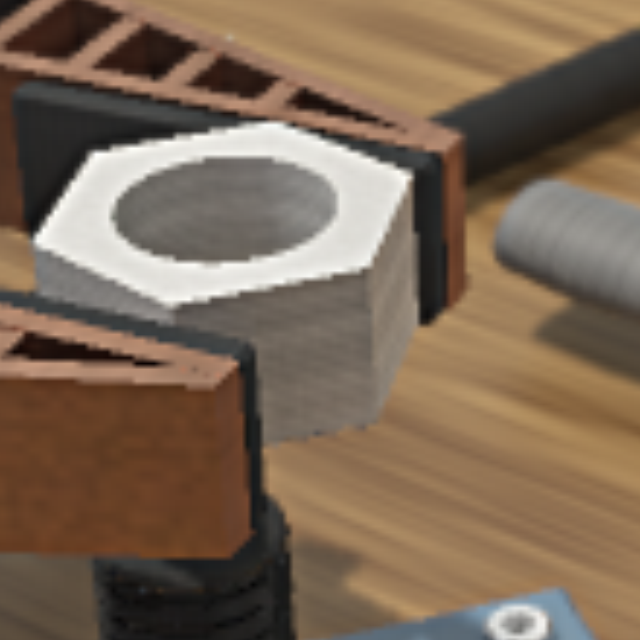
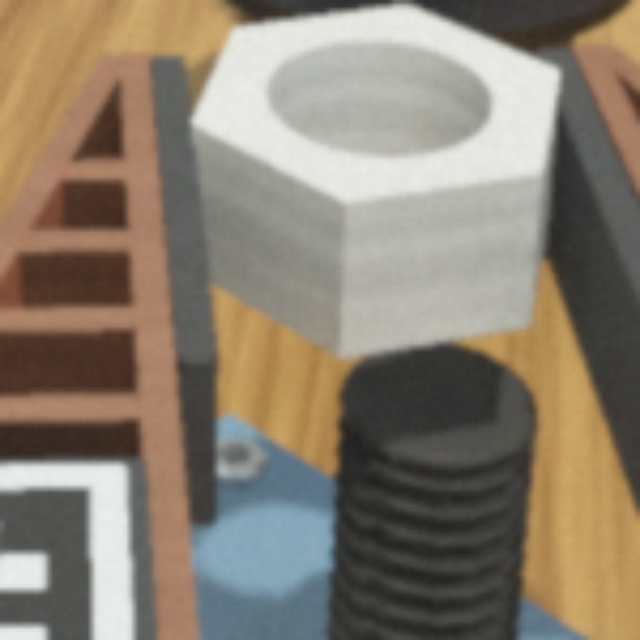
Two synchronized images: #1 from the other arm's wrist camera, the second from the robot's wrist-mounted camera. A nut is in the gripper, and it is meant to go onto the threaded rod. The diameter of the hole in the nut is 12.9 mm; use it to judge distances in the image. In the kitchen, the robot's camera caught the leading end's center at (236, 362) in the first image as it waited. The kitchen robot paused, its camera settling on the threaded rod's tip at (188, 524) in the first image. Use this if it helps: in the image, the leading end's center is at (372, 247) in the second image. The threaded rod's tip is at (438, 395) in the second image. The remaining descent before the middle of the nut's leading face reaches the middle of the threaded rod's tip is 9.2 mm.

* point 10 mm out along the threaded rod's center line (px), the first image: (176, 381)
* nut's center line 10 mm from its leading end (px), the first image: (225, 211)
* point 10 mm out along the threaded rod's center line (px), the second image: (449, 251)
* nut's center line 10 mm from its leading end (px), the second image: (378, 99)
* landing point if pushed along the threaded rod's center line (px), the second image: (365, 378)
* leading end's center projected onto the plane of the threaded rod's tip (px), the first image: (245, 493)
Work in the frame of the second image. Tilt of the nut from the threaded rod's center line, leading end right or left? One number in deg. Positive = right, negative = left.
1
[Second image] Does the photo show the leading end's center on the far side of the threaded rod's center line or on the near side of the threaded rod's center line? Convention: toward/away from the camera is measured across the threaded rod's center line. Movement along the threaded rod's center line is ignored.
far side
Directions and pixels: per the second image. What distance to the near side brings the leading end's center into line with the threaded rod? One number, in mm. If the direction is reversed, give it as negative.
0.8
